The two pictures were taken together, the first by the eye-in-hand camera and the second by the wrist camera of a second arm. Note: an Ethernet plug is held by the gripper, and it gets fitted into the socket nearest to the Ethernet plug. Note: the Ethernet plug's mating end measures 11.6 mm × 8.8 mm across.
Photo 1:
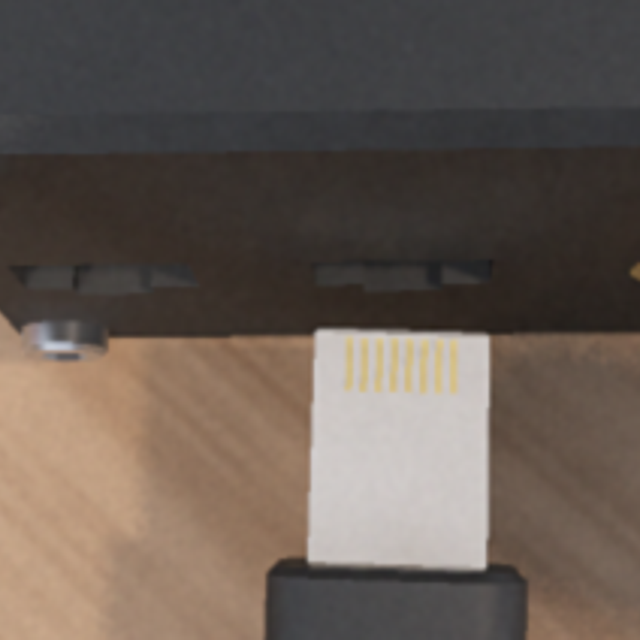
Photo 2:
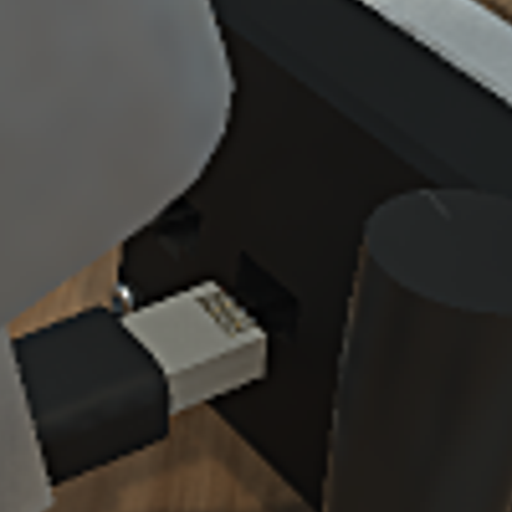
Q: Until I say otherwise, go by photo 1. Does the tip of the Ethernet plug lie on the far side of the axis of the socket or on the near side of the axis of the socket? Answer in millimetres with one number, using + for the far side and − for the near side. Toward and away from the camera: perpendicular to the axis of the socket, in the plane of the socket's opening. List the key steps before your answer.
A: Photo 1: tip at (402, 332), socket at (402, 272)
Photo 2: tip at (239, 326), socket at (266, 297)
Let g be the gap along the axis, d the offset away from photo 1's camera, and s the offset to the right in photo 1
s ≈ -0.1 mm
In photo 1 it looks 4.0 mm out along the axis: 0.98 g + 0.21 d = 4.0
In photo 2 it looks 2.4 mm across the axis (down is positive): 0.71 d + 0.7 s = 2.4
Solving: g = 3.3 mm, d = 3.5 mm
Final answer: 3.5
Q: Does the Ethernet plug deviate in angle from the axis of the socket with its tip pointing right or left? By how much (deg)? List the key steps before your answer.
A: Tip at (402, 332)
10 mm back along its center line: (398, 486)
If it were straight, that would be at (404, 485)
The difference has a component of 5.5 px left
At about 14.98 px/mm, that's 5.5 / 14.98 = 0.4 mm
Its rear end leans asin(0.4 / 10) = 2° that way, so its tip points right
Final answer: 2° right
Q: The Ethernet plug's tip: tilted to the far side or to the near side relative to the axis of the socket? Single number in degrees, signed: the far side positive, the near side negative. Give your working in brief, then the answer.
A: Tip at (402, 332)
10 mm back along its center line: (398, 486)
If it were straight, that would be at (404, 485)
The difference has a component of 2.7 px to the far side
At about 1.84 px/mm, that's 2.7 / 1.84 = 1.5 mm
Its rear end leans asin(1.5 / 10) = 9° that way, so its tip points to the near side
Final answer: -9
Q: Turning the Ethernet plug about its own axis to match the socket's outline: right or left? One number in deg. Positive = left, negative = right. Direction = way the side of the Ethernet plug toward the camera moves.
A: 1
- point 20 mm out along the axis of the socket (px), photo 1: (406, 587)
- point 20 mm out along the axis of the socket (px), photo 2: (130, 340)
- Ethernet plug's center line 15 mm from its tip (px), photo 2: (134, 370)
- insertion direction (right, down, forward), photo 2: [0.90, -0.23, 0.37]
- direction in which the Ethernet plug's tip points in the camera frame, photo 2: [0.91, -0.33, 0.26]
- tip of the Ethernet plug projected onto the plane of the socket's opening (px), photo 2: (261, 319)
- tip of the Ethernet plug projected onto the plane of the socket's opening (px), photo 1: (401, 283)
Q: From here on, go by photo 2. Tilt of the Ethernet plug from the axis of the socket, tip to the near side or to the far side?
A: near side
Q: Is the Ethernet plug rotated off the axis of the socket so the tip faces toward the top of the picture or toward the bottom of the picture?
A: up
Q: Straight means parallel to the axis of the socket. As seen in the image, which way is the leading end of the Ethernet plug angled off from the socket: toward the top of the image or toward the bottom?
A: top
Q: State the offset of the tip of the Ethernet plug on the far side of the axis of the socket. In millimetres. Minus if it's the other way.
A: 2.5
